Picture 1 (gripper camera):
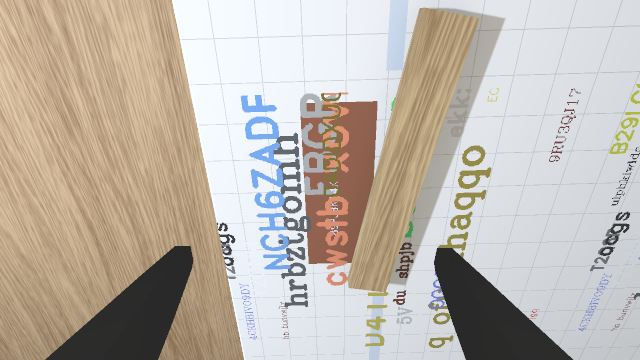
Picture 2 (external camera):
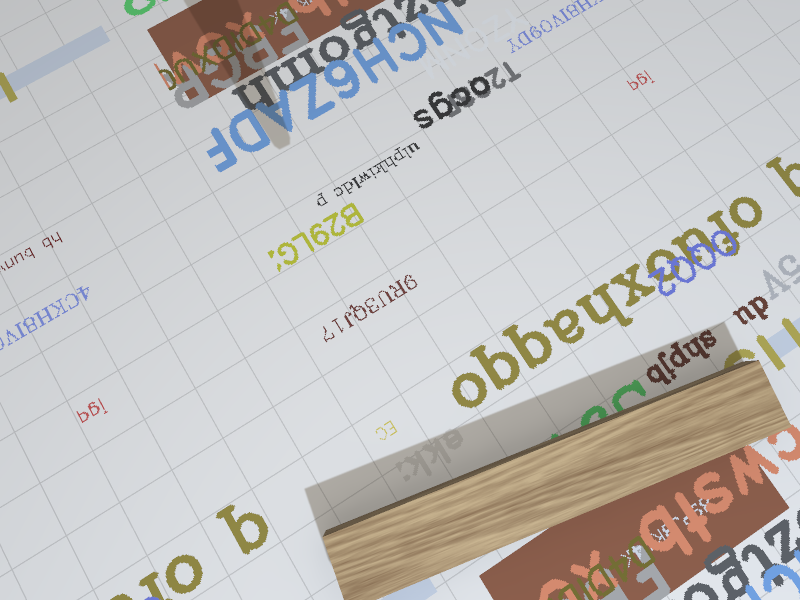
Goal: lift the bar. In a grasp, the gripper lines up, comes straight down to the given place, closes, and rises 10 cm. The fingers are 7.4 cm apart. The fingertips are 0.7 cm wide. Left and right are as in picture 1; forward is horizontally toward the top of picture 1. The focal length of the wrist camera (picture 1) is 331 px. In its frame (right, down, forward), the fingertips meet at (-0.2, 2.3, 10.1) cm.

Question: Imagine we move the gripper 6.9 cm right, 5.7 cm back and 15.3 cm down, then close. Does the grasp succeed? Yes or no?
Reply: No
